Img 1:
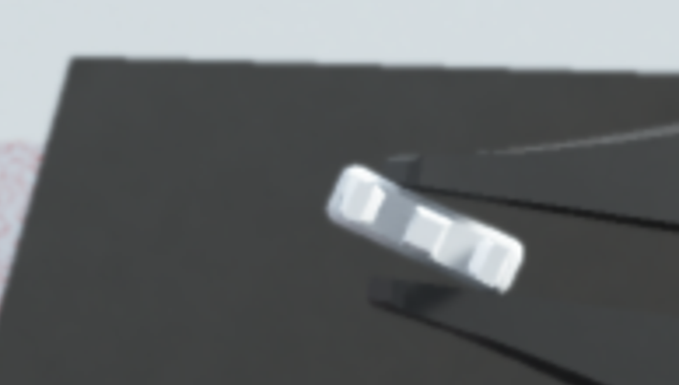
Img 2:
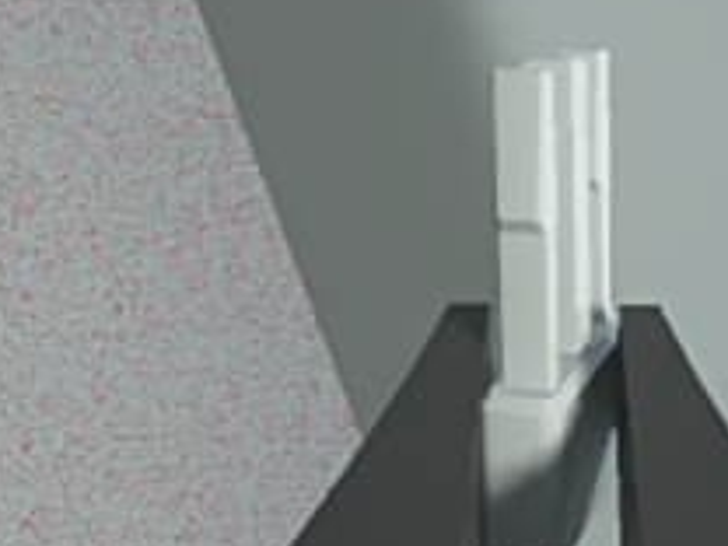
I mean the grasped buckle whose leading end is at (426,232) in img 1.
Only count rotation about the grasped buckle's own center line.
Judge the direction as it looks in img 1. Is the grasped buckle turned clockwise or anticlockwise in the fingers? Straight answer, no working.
Clockwise
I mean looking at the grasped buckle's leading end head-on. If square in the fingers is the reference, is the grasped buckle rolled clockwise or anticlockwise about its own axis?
Clockwise
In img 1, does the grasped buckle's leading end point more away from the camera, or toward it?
Toward
